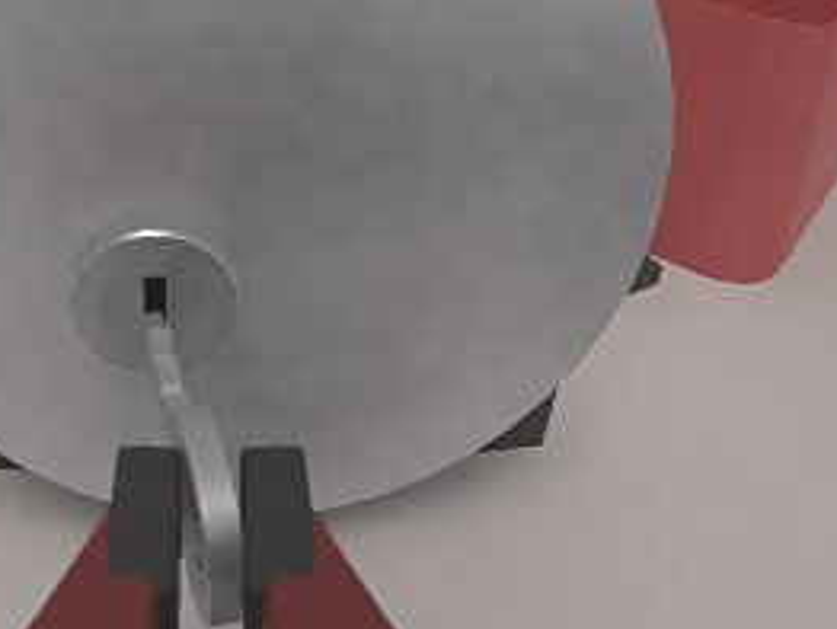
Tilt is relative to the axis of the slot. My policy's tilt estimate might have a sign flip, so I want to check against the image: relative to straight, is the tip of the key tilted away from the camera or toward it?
The tip is tilted toward the camera.

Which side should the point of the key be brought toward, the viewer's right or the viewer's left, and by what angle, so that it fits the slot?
The viewer's right, 10°

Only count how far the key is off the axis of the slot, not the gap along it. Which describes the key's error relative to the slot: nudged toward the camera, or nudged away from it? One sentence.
It's nudged away from the camera.
